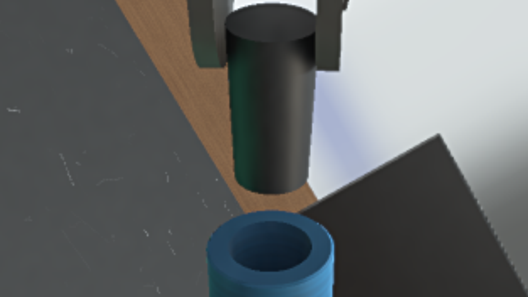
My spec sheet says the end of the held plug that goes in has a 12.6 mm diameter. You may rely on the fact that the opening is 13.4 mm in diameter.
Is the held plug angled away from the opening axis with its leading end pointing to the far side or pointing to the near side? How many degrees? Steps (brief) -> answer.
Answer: Leading end at (271, 174)
20 mm back along its center line: (272, 56)
If it were straight, that would be at (269, 56)
The difference has a component of 0.1 px to the near side
At about 3.1 px/mm, that's 0.1 / 3.1 = 0.0 mm
Its back end leans asin(0.0 / 20) = 0° that way
=> 0°
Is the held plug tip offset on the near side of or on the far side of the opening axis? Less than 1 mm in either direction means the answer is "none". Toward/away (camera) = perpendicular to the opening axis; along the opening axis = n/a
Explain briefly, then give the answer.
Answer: Leading end at (271, 174), opening at (270, 245)
Gap along the axis ≈ 10.6 mm
Pushed straight in, it lands at (272, 228)
Its miss has a component of 17.2 px to the far side
Scale that way ≈ 3.69 px/mm
Offset = 17.2 / 3.69 = 4.7 mm
=> Far side
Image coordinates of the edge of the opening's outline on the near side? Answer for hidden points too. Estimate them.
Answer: (270, 272)
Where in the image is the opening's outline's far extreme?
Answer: (269, 221)
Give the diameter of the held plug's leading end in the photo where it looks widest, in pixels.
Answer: 74 px
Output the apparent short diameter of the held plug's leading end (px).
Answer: 40 px
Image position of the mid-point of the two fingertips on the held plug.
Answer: (272, 58)
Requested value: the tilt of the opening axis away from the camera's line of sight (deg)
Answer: 53°
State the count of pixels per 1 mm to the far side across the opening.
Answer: 3.8
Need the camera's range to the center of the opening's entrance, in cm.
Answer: 14.6 cm
